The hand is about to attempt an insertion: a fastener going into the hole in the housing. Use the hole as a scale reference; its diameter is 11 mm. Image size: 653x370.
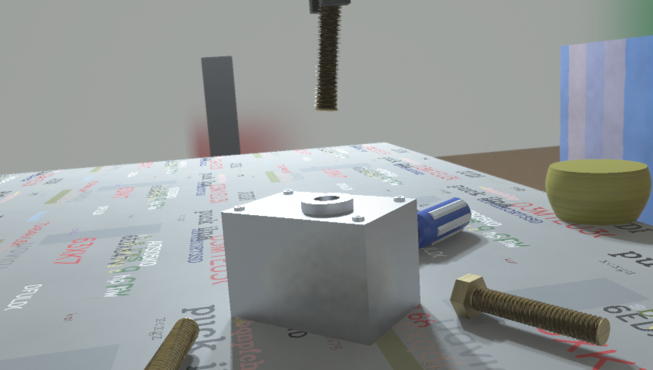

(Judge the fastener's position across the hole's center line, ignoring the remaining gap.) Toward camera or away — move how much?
6.0 mm toward the camera.

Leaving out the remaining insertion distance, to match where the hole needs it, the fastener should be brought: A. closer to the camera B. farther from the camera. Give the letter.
A

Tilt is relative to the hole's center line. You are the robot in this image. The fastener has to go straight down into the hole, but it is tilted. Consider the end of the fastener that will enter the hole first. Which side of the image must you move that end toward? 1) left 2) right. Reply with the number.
2

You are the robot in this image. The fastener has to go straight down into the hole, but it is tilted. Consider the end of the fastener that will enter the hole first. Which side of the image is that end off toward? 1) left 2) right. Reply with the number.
1

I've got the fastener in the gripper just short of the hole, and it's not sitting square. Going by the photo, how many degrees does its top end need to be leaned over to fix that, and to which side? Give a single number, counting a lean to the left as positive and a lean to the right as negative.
6°

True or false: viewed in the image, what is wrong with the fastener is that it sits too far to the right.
True

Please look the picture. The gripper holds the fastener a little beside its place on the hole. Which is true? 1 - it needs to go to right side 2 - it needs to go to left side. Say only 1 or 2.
2

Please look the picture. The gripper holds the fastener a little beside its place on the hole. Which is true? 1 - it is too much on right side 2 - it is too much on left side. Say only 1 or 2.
1
